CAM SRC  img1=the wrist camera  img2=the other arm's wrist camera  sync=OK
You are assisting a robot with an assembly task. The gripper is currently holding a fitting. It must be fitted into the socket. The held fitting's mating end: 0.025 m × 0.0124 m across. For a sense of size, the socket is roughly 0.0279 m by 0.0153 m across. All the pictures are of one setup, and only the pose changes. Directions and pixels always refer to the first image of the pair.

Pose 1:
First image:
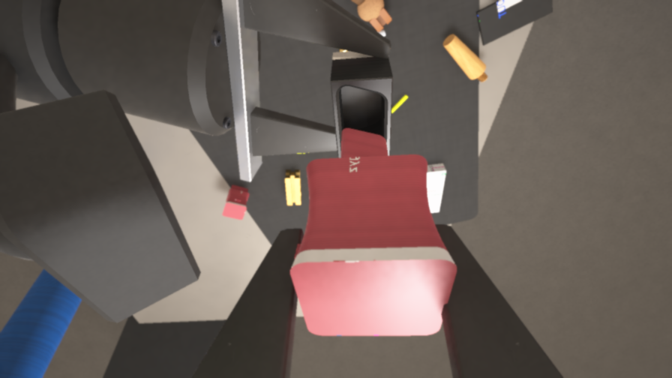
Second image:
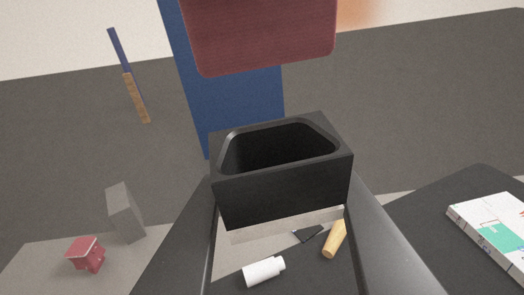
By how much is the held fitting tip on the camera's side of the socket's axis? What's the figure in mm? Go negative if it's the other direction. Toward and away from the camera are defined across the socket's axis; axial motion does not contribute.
0.4
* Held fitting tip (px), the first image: (364, 161)
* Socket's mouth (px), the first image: (362, 123)

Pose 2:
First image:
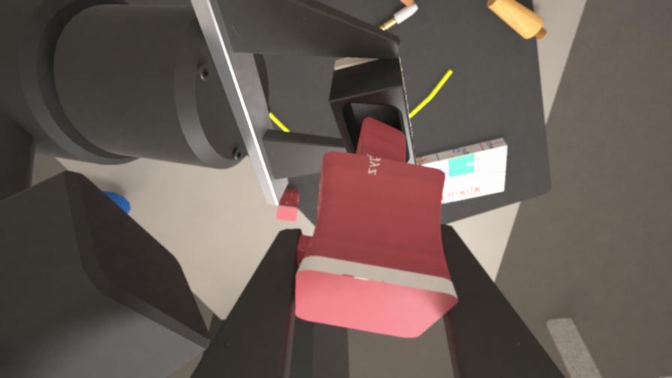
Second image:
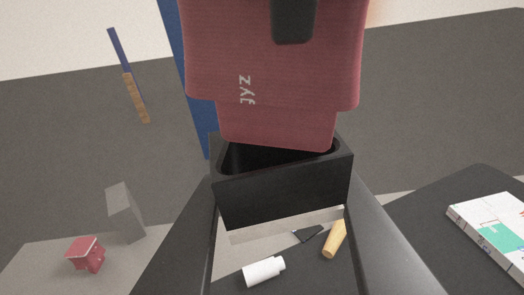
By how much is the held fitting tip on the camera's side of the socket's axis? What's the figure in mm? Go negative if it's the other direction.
-1.2
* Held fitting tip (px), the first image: (377, 151)
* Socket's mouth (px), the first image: (377, 141)

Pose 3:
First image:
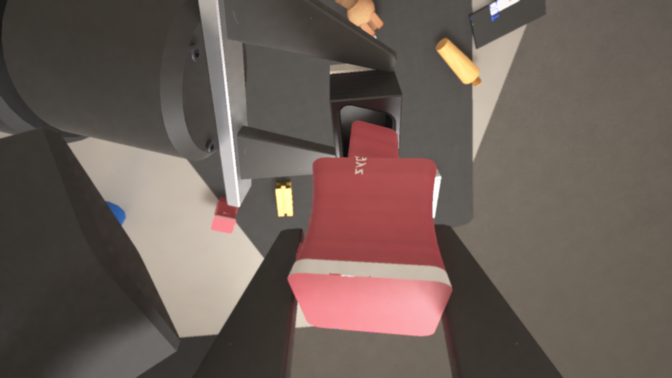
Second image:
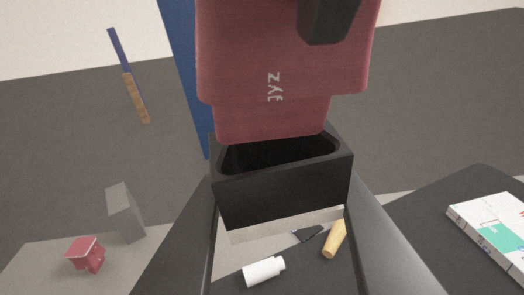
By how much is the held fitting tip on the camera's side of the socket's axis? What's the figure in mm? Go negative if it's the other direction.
0.6
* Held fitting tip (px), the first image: (375, 153)
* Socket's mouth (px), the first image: (367, 147)
